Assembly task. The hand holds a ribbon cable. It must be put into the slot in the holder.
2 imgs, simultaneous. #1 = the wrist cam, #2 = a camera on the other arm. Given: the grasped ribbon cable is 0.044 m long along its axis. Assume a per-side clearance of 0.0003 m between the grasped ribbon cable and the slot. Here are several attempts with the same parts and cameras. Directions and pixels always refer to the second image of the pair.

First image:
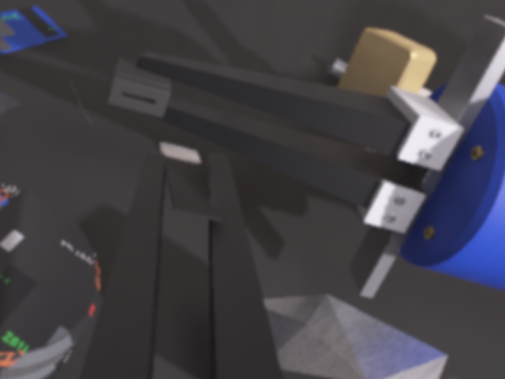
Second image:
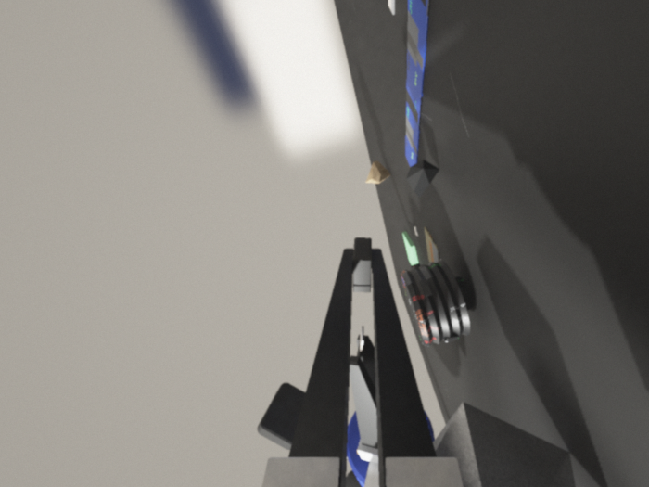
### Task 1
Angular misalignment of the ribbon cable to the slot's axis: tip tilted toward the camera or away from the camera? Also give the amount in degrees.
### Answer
3° away
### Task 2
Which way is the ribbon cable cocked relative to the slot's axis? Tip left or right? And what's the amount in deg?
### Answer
7° right
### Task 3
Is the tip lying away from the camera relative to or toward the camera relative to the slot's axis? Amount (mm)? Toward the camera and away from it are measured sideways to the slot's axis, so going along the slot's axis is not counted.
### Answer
13 mm toward
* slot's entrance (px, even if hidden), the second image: (362, 280)
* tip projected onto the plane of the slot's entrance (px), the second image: (362, 297)
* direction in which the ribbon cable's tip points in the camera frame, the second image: [0.13, -0.84, -0.52]

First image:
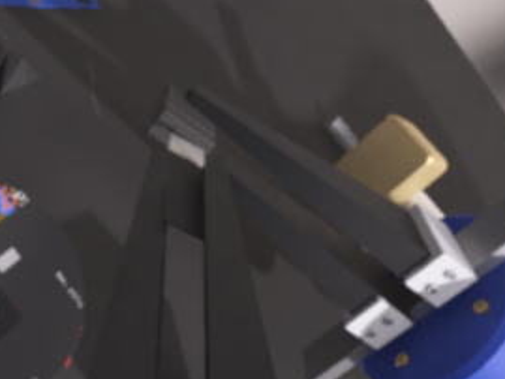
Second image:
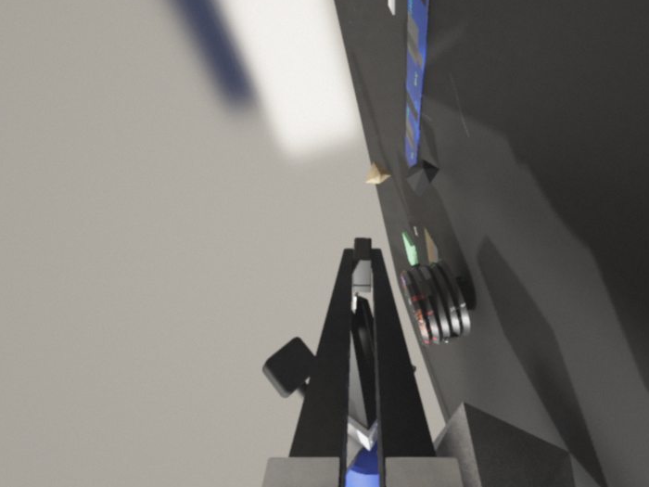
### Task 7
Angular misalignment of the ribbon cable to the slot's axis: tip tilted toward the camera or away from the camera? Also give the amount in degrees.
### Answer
1° toward
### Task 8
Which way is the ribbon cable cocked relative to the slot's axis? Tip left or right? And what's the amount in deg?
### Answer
3° right
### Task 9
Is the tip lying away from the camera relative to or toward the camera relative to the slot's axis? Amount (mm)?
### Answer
0 mm
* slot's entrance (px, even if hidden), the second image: (362, 280)
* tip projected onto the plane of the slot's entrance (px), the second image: (356, 280)
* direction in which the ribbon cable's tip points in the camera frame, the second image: [0.05, -0.82, -0.58]

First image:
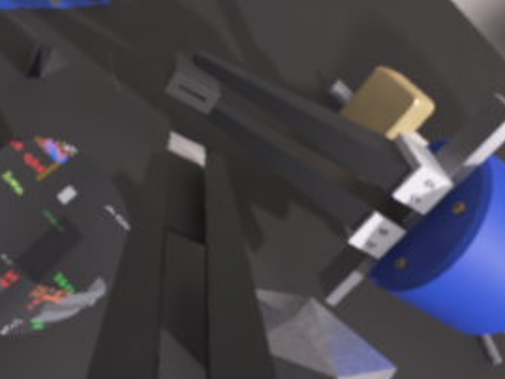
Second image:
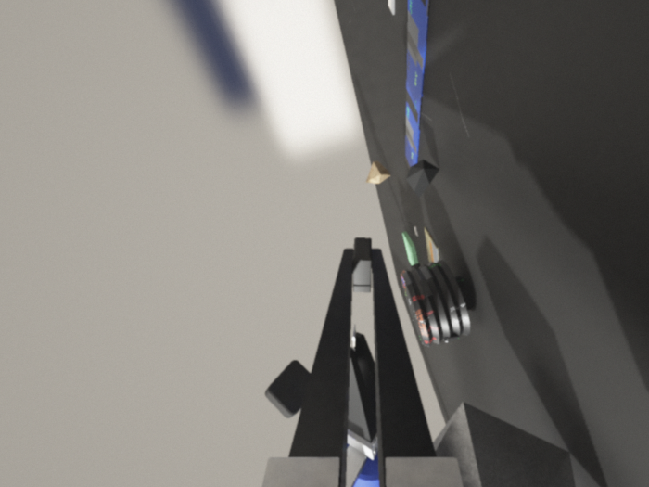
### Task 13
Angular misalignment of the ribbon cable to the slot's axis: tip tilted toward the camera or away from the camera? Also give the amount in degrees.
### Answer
0°
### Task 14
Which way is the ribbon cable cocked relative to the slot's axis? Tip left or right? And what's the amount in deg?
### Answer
0°
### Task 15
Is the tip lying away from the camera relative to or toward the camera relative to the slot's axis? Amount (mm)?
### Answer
5 mm away
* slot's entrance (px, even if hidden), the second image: (362, 280)
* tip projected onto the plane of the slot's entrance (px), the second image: (352, 274)
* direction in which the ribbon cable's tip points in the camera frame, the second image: [0.00, -0.82, -0.57]
